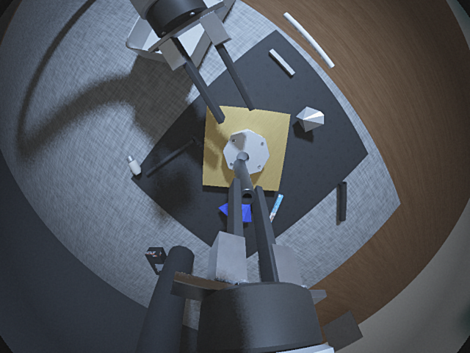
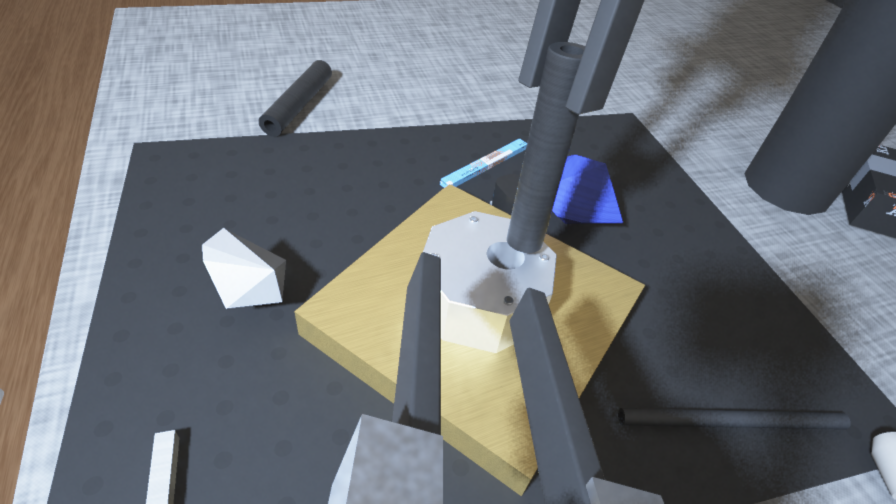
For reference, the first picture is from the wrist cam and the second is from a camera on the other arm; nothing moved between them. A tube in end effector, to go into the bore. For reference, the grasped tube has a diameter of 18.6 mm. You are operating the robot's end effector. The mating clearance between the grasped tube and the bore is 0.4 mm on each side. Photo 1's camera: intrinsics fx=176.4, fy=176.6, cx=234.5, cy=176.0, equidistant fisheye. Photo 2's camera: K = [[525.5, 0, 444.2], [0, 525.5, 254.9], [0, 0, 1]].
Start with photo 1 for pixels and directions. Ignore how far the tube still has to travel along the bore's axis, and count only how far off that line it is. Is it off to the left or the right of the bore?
left

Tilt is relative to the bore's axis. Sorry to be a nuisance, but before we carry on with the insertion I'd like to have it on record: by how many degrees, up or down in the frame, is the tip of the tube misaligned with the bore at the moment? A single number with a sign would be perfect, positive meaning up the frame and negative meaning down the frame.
+4°

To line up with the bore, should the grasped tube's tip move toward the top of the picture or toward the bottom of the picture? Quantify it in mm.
up, 9.1 mm

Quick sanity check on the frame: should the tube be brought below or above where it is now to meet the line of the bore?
Above
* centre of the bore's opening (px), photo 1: (242, 157)
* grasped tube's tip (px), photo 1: (239, 164)
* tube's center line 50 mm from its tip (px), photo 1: (242, 178)
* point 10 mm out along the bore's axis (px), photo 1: (243, 159)
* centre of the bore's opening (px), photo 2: (505, 255)
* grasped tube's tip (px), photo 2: (524, 241)
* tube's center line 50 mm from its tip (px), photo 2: (546, 154)
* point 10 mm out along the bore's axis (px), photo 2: (509, 241)
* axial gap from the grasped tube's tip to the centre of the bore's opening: 5.8 mm
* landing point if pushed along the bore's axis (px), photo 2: (522, 248)
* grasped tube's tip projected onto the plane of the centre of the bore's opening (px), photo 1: (239, 163)
